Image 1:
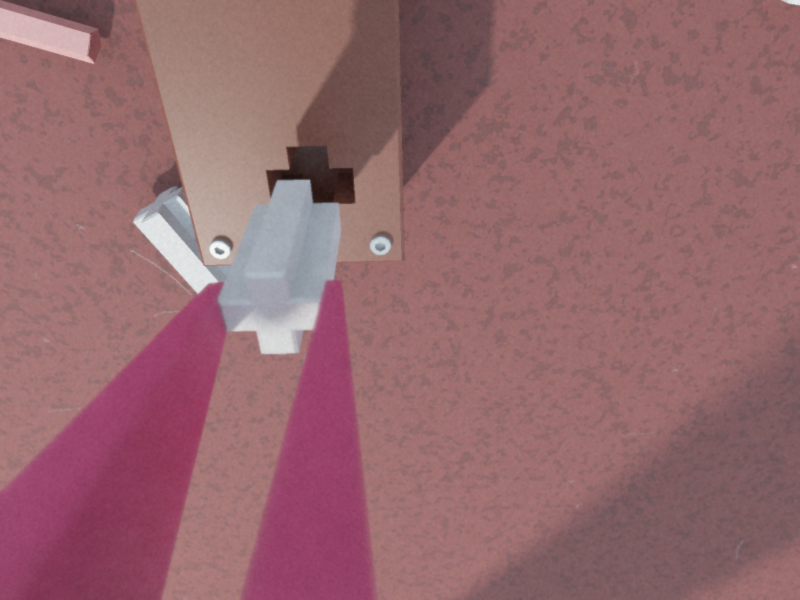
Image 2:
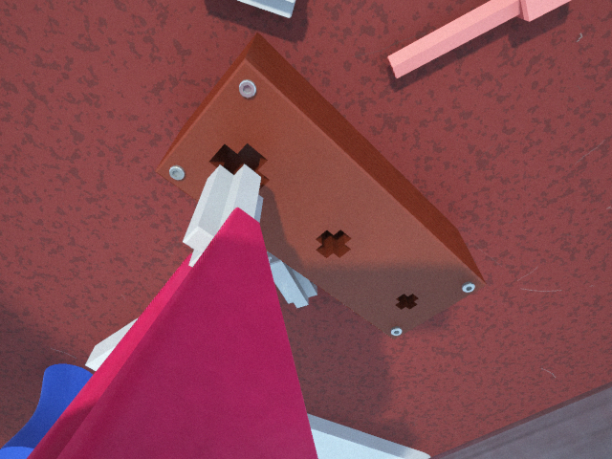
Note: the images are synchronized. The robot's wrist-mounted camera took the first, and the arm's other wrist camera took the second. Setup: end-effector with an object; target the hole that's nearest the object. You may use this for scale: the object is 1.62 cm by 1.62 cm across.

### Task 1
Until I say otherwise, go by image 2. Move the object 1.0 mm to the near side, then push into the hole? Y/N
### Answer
No. That move goes the wrong way. Shift the object 1.0 mm to the far side. Then push it straight in.
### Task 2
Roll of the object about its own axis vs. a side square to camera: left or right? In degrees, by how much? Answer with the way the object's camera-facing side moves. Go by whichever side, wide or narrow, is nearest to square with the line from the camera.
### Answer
right, 25°
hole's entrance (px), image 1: [311, 187]
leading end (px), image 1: [299, 216]
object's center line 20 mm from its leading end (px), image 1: [283, 273]
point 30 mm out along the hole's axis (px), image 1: [292, 264]
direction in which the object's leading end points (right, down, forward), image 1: [0.00, -0.60, 0.80]
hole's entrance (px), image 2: [239, 170]
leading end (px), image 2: [236, 187]
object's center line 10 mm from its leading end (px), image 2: [231, 205]
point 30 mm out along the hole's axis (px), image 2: [225, 223]
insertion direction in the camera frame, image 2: [0.00, -0.61, 0.80]
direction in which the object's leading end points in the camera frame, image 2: [0.00, -0.60, 0.80]
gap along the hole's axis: 12.5 mm
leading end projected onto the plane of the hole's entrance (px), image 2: [241, 168]
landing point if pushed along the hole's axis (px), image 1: [306, 187]
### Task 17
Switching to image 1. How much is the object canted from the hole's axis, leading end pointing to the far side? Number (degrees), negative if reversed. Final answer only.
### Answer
0
